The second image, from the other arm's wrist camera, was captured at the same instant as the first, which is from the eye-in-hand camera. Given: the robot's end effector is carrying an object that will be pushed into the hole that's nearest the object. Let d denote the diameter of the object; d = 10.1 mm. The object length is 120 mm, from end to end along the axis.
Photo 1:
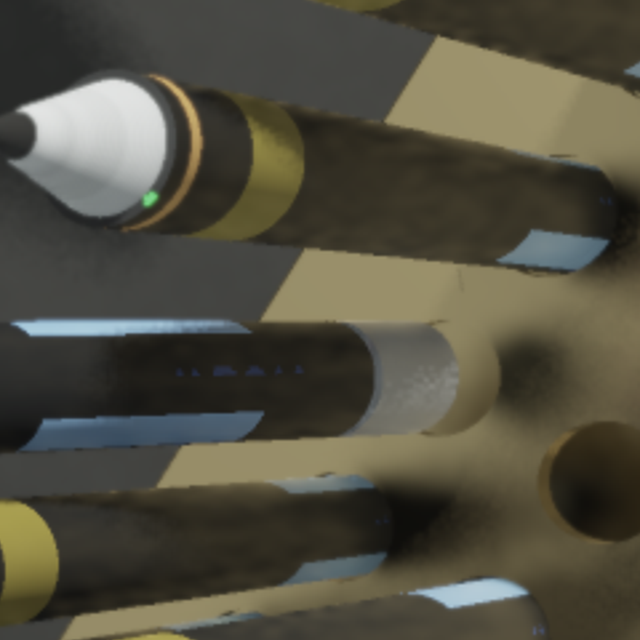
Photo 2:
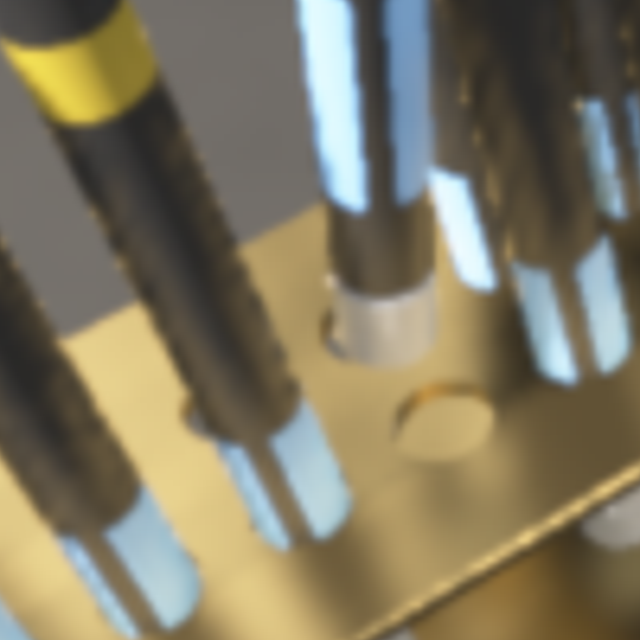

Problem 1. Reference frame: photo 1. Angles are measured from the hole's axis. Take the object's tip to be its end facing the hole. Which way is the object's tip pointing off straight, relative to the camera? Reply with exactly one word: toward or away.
toward
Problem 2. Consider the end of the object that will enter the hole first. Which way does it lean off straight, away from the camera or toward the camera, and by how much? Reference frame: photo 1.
Toward the camera, 12°
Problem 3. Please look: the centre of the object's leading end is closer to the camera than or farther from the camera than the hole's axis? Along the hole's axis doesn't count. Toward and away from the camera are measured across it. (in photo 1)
Closer
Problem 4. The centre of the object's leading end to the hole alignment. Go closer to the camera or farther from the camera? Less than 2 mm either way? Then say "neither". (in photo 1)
Farther
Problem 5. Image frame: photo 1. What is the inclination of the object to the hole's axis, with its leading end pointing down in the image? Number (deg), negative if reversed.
-1
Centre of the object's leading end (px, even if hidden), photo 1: (414, 377)
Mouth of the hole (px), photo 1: (439, 378)
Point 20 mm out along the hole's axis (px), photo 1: (341, 378)
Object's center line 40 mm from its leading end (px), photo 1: (85, 386)
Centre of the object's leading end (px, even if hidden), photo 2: (387, 334)
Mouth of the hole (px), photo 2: (442, 419)
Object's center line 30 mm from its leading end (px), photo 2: (372, 124)
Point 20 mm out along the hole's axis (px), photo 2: (396, 291)
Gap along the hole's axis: 12.6 mm
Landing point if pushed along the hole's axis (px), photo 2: (417, 413)
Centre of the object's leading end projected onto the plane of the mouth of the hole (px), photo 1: (473, 377)
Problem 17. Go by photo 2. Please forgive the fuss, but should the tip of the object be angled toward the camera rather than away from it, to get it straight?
Yes
